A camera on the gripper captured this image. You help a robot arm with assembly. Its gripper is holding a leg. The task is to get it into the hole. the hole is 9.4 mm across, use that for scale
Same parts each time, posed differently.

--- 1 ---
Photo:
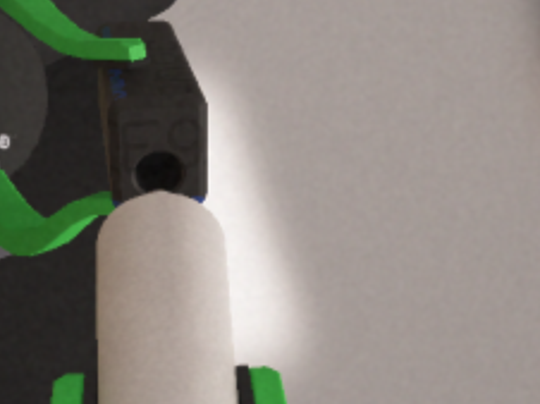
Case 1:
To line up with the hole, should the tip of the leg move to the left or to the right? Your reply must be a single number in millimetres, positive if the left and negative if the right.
-1
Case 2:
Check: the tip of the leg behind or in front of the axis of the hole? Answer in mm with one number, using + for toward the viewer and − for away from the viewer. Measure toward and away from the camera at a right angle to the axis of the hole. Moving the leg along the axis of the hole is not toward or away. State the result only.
1

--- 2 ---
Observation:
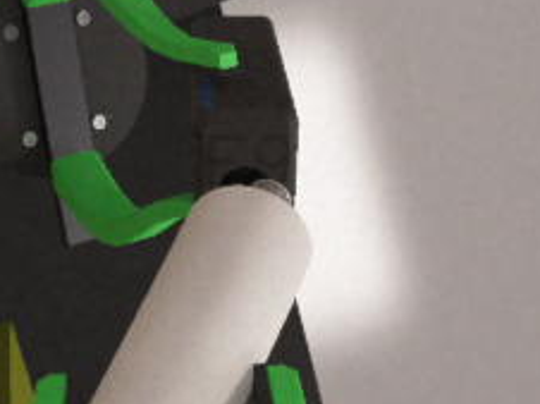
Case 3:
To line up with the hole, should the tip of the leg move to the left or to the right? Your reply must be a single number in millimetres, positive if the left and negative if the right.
4
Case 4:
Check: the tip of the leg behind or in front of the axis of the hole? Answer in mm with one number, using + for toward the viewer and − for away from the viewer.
3

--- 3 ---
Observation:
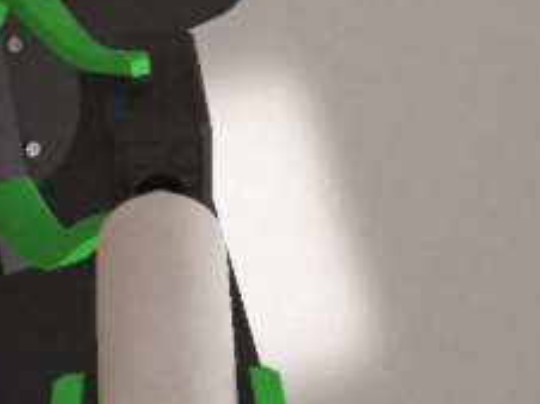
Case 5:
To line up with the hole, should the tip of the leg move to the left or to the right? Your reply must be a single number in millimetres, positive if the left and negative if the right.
0
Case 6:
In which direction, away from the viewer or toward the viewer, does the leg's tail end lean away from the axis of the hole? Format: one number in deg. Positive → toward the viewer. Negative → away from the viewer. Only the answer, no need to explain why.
0.0
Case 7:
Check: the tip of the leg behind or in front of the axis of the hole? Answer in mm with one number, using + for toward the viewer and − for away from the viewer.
0
